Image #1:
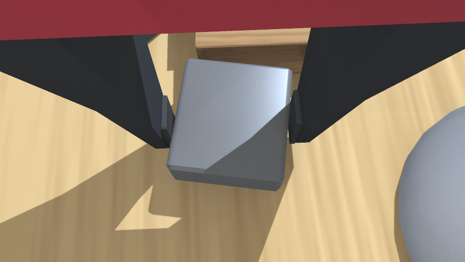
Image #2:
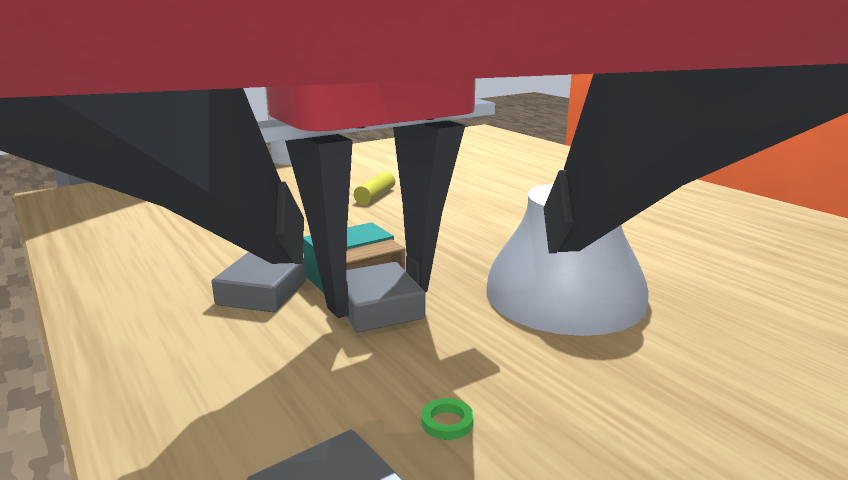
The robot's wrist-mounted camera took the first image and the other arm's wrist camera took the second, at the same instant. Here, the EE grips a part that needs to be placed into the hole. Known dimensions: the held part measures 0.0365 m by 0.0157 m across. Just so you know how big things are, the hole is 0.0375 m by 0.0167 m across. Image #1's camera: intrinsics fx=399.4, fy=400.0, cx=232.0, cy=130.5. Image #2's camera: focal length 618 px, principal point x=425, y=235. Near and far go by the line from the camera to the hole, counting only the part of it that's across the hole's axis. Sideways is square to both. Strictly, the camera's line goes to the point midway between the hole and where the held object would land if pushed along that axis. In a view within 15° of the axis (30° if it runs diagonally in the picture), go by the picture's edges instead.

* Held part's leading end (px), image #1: x=238, y=72
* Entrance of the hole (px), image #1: x=257, y=61
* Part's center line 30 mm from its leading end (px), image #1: x=228, y=153
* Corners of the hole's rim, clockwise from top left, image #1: x=202, y=51, x=313, y=46, x=305, y=70, x=206, y=75
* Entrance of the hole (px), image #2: x=372, y=274
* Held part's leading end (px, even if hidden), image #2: x=365, y=279
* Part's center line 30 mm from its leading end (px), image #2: x=384, y=304
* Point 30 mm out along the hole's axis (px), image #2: x=400, y=295
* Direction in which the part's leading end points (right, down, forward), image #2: [-0.40, -0.34, 0.85]
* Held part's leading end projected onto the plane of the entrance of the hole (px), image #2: x=361, y=276
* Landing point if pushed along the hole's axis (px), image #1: x=238, y=61

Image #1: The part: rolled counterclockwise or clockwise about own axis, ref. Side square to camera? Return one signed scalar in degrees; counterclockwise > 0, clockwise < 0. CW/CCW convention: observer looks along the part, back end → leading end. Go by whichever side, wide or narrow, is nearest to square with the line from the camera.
4

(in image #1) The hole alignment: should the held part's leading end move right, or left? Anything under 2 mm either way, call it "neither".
Right

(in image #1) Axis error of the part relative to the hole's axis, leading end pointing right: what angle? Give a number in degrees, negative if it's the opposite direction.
9

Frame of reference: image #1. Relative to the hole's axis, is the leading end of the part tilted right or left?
Right

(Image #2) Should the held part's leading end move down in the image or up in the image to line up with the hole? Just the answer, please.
Up

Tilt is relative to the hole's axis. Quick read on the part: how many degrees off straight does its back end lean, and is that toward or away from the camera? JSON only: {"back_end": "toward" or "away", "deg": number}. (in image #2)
{"back_end": "toward", "deg": 6}
